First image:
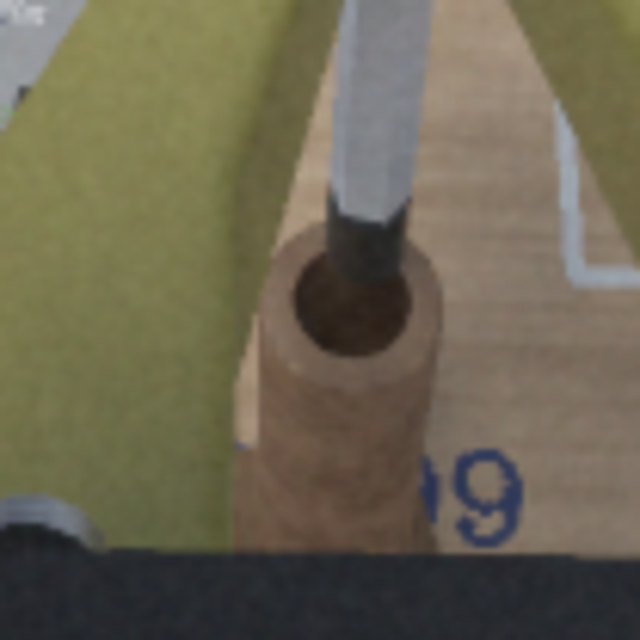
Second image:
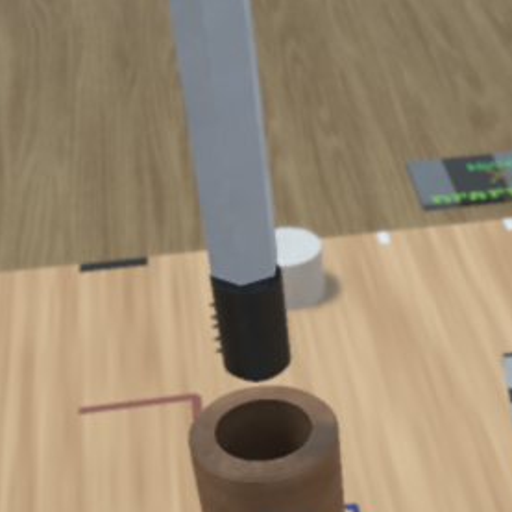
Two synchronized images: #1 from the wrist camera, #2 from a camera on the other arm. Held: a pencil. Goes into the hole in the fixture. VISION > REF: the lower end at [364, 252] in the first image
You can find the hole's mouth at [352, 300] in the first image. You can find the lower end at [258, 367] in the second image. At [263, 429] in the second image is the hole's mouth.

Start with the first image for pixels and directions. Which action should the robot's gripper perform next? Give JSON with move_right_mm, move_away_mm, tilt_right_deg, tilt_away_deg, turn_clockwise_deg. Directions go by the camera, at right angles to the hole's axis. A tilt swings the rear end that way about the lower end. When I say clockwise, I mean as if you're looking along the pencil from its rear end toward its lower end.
{"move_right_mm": -0.7, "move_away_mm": -0.4, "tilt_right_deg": 0, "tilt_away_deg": 0, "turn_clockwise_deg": 0}
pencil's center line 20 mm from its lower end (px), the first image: [373, 144]
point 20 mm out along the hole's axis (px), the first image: [361, 199]
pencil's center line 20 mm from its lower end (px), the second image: [236, 199]
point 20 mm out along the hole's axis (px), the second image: [243, 278]
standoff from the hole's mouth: 9.2 mm
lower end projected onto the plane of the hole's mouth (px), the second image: [266, 433]
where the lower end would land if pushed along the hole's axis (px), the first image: [360, 298]
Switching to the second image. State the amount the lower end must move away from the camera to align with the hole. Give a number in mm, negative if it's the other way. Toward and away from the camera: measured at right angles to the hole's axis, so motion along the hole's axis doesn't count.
0.7
